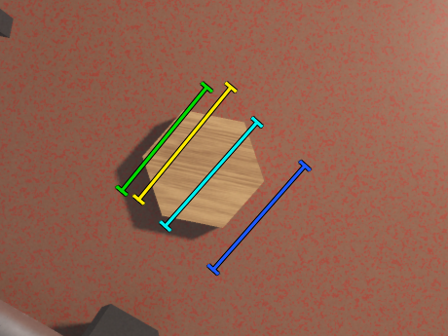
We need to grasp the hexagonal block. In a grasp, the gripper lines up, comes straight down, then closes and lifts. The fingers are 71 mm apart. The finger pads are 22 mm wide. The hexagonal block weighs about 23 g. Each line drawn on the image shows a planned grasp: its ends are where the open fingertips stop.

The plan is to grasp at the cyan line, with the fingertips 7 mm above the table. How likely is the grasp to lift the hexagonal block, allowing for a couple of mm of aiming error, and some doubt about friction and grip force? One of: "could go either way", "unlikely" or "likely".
likely
